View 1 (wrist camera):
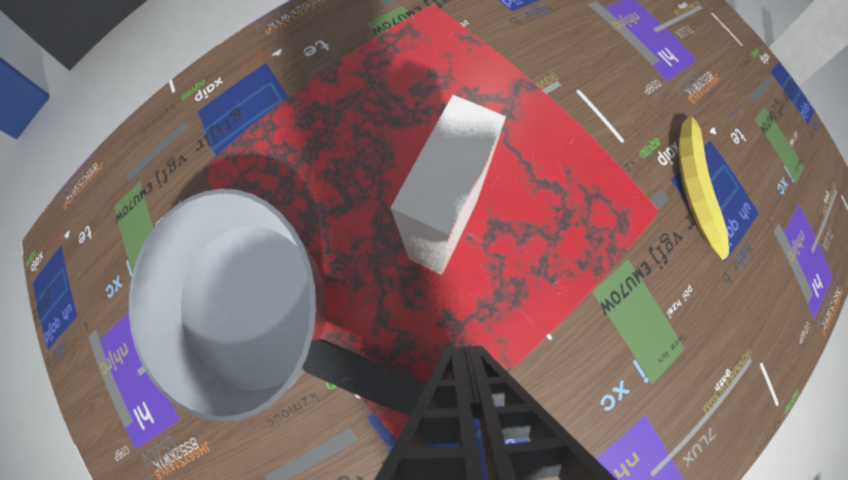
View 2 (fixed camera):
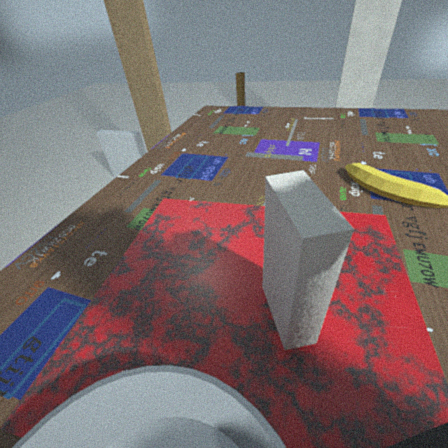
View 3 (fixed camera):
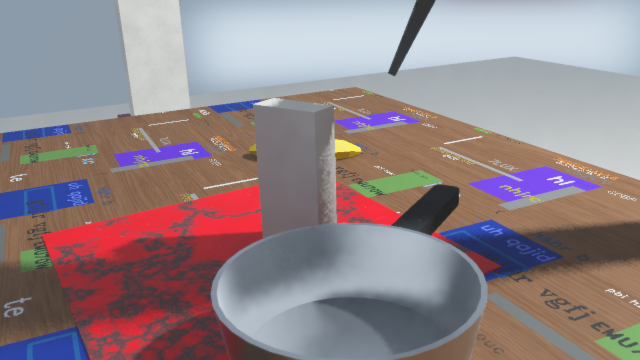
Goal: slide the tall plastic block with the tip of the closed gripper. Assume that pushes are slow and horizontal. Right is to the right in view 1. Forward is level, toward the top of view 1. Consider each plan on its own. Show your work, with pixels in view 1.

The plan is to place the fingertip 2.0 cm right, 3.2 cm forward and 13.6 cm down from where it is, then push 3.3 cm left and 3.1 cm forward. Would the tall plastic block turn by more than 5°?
Center of mass: (446, 204)
Path: (476, 292) to (428, 248)
Looking along the push, its line passes 2.0 cm left of the center of mass.
Pushing on the left turns it clockwise.
Answer: Yes.

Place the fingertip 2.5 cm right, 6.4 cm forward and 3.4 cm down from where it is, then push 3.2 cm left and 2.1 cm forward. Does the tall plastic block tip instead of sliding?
Center of mass: (446, 204)
Path: (509, 202) to (437, 160)
The push is 11.6 cm up, and the edge of the base is 1.4 cm past the center of mass.
Tipping takes table friction over about 0.1, and most tables have more.
Answer: Yes.

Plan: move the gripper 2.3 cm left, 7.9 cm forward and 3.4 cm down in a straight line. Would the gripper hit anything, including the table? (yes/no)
Path of the gripper's tip: (463, 354) to (403, 170)
Height above the table: 15.1 cm to 11.6 cm
After 6.3 cm, a finger hits the tall plastic block at (426, 219).
Answer: yes

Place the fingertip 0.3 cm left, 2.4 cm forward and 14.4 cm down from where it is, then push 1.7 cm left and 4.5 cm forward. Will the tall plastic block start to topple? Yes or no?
Center of mass: (446, 204)
Path: (442, 303) to (418, 243)
The push is 0.7 cm up, and the edge of the base is 3.4 cm past the center of mass.
Tipping takes table friction over about 4.9, and most tables have less.
Answer: No
